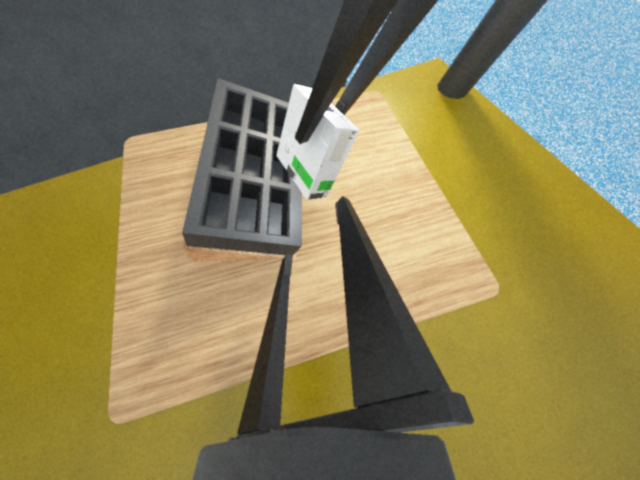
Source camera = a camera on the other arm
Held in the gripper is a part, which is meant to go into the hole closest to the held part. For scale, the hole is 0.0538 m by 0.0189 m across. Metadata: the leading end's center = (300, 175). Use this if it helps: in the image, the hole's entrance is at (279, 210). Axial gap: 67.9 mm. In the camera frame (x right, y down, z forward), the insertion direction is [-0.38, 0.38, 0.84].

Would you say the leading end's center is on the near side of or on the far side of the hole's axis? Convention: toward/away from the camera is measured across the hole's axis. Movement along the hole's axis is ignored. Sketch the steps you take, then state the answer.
Leading end at (300, 175), hole at (279, 210)
Gap along the axis ≈ 67.9 mm
Pushed straight in, it lands at (279, 216)
Its miss has a component of 5.2 px to the near side
Scale that way ≈ 0.83 px/mm
Offset = 5.2 / 0.83 = 6.3 mm
Final answer: Near side

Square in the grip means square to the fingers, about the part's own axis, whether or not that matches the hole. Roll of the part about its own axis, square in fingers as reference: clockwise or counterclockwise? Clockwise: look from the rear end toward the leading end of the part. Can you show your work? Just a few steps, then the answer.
Across its leading end, its midline runs from (290, 176) to (310, 175)
Square in the fingers, that would run from (293, 179) to (307, 172)
So it's rolled about 25° clockwise
Final answer: Clockwise

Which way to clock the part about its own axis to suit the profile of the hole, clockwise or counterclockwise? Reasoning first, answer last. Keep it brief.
Across its leading end, its midline runs from (290, 176) to (310, 175)
Matched to the hole, that would run from (289, 173) to (311, 178)
So it's rolled about 22° counterclockwise
Final answer: Clockwise

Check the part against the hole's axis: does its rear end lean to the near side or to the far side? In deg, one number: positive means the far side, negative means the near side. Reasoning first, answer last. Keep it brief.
If it were straight, the part would be seen about 42° from end-on
It's seen about 58° from end-on
Its rear end leans 58 - 42 = 16° to the far side, so its leading end points to the near side
Final answer: 16

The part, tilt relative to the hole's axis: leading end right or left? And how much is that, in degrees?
Right, 7 degrees

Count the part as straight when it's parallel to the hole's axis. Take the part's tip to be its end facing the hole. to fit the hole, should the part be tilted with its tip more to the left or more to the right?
left
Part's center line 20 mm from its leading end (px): (308, 152)
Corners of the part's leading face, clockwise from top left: (276, 155), (295, 156), (326, 198), (306, 200)
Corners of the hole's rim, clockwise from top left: (271, 186), (288, 190), (287, 235), (268, 232)
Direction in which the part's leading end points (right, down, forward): [-0.34, 0.64, 0.69]
